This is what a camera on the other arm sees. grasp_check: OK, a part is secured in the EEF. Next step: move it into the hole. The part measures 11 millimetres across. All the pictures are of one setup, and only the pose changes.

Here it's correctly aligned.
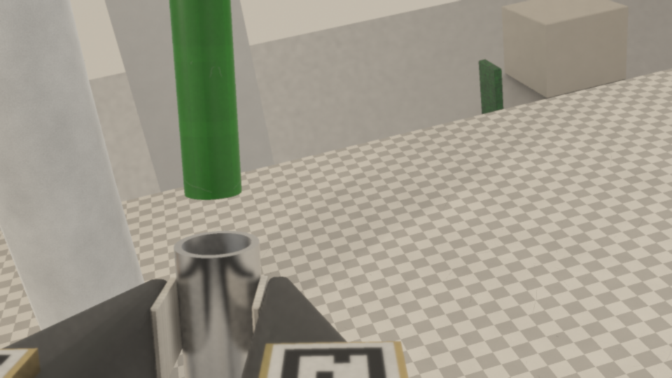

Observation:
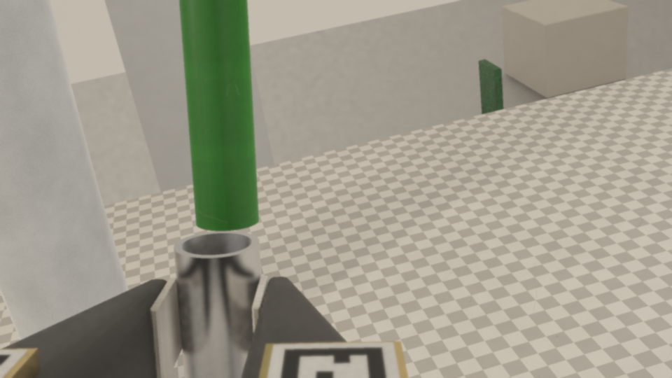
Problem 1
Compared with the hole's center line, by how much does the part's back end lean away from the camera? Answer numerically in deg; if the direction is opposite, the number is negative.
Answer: 0
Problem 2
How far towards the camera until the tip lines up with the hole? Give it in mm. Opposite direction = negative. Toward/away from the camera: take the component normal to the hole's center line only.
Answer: -14.4
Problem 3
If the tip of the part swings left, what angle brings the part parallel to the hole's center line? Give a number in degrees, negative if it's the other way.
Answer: 0
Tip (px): [227, 221]
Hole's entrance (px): [216, 243]

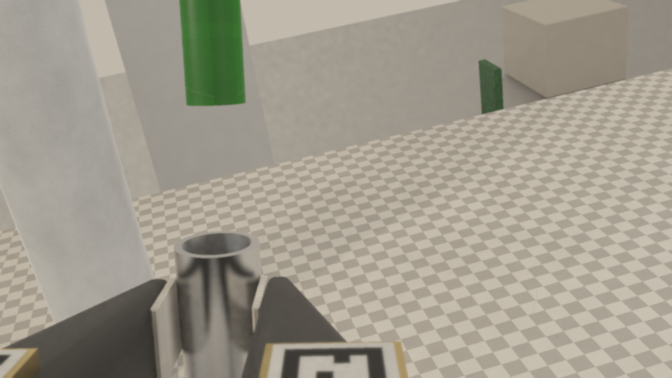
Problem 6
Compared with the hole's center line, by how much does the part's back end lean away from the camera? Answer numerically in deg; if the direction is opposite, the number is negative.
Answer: 3
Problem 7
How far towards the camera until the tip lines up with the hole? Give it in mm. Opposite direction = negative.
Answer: -0.9
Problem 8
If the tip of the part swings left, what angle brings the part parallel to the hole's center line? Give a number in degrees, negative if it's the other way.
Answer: 0
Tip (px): [216, 103]
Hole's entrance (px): [216, 243]
